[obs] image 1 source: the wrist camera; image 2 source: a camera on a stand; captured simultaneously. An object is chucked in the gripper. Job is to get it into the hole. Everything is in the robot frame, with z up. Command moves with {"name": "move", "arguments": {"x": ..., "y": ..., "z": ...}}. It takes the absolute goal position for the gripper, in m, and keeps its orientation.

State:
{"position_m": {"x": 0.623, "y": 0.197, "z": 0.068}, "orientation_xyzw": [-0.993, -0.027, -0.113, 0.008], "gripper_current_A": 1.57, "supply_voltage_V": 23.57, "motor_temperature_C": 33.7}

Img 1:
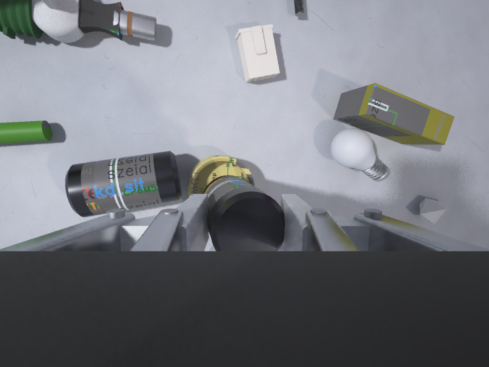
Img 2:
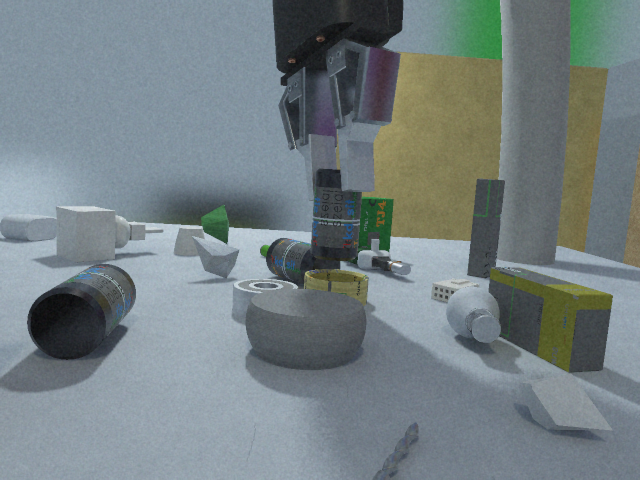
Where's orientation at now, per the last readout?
[-0.993, -0.027, -0.113, 0.008]
